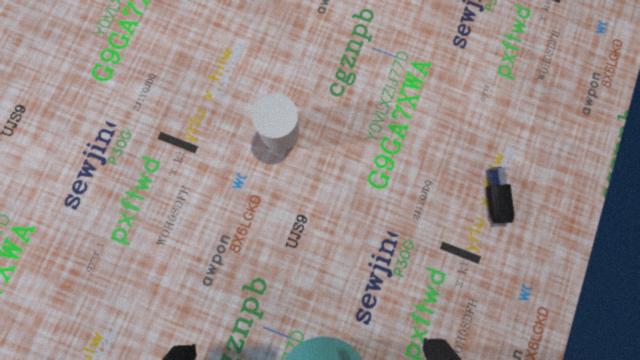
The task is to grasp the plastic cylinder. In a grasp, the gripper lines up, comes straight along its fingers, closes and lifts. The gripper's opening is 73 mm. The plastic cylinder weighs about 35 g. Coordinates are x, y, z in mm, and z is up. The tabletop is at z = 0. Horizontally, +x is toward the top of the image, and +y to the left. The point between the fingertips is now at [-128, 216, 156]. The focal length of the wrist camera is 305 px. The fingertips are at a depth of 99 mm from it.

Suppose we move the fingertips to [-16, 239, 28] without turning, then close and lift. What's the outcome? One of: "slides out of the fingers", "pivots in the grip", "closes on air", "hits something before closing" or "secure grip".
secure grip

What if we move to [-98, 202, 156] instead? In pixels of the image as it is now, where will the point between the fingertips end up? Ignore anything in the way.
[351, 250]

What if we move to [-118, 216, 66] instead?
[310, 268]
